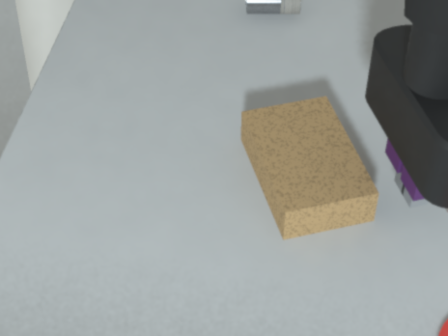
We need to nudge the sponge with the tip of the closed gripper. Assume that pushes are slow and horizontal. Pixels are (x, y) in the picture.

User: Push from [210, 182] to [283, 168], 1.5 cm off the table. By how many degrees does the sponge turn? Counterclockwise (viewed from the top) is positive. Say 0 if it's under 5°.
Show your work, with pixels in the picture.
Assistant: In the picture, it goes mostly right.
The center of mass is at [305, 164].
The push's line passes through the center of mass.
Pushing right, through the center of mass, slides it with almost no turn.
Answer: 0
